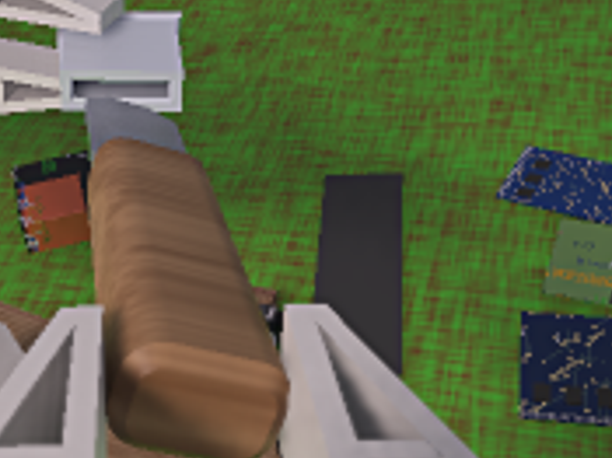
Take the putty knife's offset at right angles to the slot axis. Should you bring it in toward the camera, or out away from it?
Out away from it
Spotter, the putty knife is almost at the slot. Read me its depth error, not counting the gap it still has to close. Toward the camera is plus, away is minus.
+3.3 mm
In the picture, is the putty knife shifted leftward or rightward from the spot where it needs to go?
It's shifted rightward.
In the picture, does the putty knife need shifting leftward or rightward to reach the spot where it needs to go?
It needs shifting leftward.
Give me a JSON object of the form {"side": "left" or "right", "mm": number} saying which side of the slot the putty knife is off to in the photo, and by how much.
{"side": "right", "mm": 1.3}
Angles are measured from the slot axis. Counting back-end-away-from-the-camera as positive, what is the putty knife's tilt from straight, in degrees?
-9.6 degrees
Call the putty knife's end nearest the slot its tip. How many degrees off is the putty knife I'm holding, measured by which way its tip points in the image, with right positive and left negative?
-2.9°
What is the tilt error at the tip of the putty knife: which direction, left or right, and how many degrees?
Left, 2.9°
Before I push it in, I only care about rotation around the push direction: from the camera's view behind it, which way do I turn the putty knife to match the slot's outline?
Counterclockwise
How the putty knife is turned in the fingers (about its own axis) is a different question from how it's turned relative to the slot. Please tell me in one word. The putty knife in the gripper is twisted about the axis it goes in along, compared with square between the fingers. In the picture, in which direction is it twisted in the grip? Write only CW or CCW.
CW
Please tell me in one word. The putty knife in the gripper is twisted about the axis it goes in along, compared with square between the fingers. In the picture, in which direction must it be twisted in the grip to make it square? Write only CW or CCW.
CCW
